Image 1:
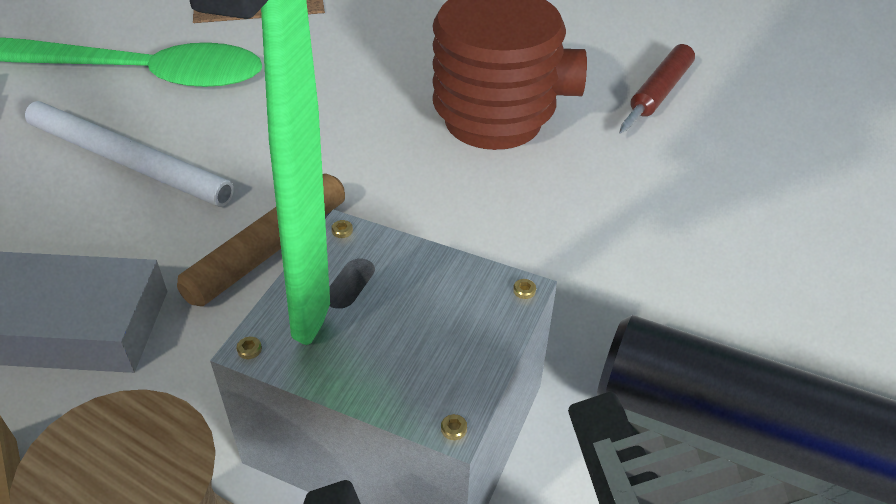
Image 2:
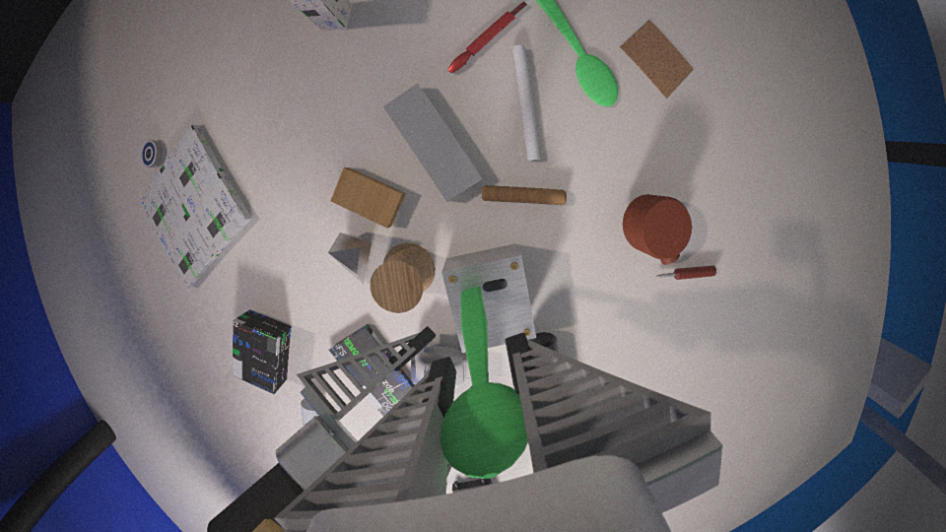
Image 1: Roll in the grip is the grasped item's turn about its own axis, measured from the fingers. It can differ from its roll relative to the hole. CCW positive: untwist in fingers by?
+2°
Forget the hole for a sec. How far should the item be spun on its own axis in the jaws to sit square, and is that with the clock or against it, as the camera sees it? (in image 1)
2 degrees against the clock
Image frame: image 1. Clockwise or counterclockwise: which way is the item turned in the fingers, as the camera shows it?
clockwise
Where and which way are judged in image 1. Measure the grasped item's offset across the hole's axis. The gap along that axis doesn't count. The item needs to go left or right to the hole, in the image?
Right
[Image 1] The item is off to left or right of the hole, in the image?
Left
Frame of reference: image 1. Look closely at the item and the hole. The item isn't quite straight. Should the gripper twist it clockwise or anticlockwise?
clockwise
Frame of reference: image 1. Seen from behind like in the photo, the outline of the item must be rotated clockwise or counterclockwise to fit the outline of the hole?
clockwise
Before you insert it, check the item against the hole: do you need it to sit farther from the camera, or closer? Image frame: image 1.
Farther
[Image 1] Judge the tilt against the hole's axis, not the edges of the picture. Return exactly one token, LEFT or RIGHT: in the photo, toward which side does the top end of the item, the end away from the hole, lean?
RIGHT
